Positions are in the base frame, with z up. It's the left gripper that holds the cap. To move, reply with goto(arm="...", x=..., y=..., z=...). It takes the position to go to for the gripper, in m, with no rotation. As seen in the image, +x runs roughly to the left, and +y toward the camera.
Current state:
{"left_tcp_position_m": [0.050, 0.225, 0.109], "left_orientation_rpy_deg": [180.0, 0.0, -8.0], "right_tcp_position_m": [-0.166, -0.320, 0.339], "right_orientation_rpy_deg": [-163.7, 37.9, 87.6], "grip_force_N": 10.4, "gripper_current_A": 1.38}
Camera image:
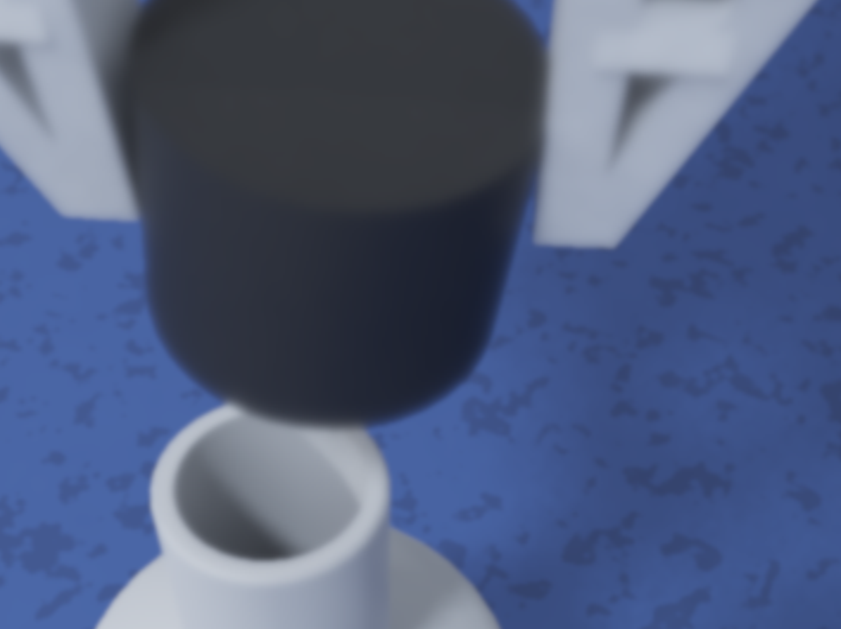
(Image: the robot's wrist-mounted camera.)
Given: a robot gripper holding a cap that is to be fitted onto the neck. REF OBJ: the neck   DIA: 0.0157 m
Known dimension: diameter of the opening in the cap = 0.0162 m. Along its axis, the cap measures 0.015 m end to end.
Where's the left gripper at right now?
[0.050, 0.225, 0.109]
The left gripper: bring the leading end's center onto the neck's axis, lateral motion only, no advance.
goto(arm="left", x=0.054, y=0.225, z=0.109)
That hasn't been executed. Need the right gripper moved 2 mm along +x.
goto(arm="right", x=-0.164, y=-0.320, z=0.339)
